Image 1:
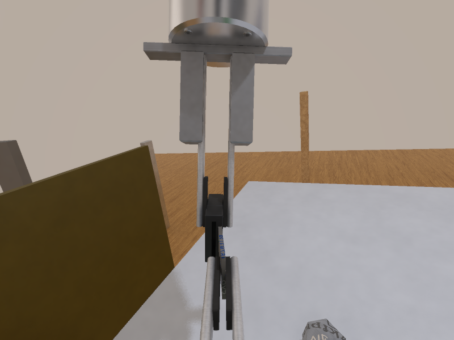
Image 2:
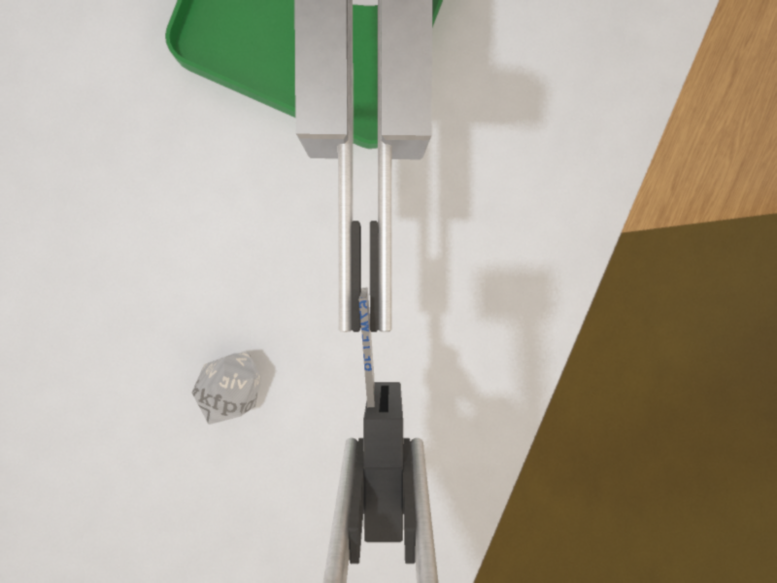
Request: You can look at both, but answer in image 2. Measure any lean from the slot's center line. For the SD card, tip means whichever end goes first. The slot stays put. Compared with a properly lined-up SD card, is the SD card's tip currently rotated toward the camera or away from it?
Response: The tip is rotated 2.7° away from the camera.
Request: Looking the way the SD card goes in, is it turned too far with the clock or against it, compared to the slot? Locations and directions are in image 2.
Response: Against it
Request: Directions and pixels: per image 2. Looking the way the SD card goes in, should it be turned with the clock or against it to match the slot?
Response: With it
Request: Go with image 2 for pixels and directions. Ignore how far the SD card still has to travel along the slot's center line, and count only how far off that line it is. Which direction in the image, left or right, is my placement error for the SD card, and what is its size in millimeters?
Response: Left, 4.1 mm
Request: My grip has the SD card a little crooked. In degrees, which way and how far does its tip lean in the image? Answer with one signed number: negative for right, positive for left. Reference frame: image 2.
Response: -3.8°
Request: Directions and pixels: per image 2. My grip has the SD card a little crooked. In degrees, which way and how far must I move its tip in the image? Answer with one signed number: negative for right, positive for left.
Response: 3.8°
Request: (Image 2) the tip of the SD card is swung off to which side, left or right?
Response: right
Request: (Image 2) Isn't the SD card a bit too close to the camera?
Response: No
